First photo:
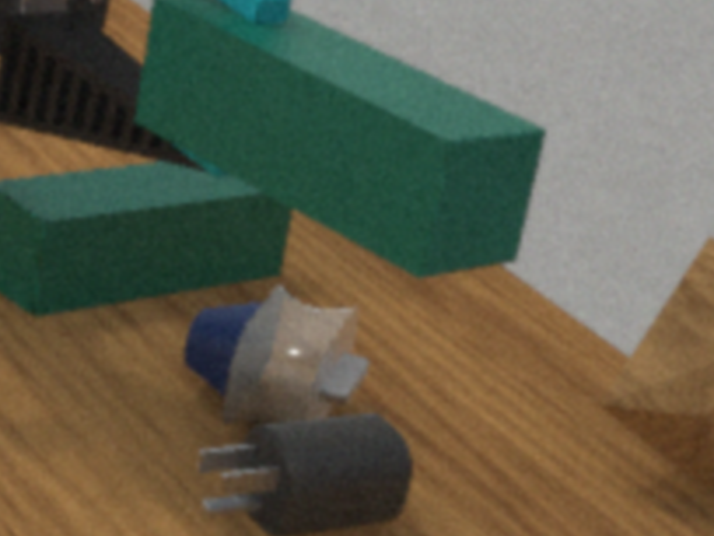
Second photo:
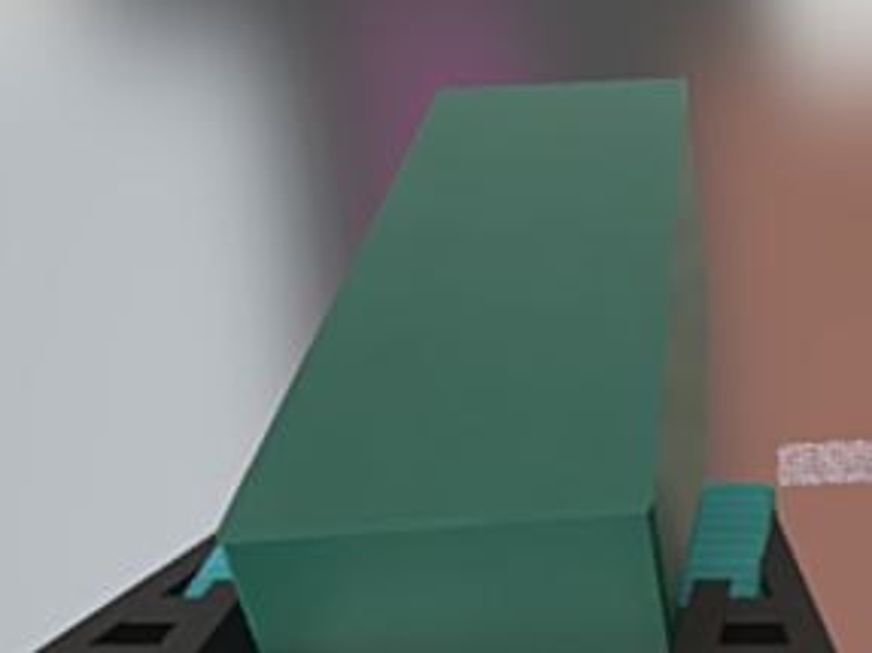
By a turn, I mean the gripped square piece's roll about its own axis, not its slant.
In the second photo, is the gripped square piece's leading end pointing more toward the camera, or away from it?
Away
